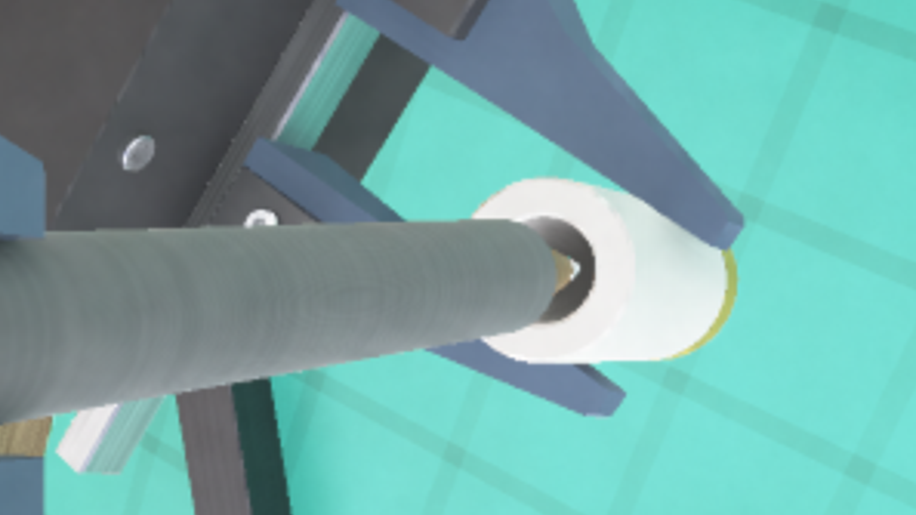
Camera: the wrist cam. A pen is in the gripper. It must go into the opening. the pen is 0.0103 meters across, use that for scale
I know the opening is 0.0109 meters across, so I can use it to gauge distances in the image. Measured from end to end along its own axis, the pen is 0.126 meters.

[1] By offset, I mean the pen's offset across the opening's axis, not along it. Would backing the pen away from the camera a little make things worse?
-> No
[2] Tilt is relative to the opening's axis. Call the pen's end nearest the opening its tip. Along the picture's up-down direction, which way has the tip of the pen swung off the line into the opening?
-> Upward
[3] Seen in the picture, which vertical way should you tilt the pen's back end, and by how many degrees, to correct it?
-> Up, 4°
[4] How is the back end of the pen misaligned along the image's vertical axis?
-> Tilted down
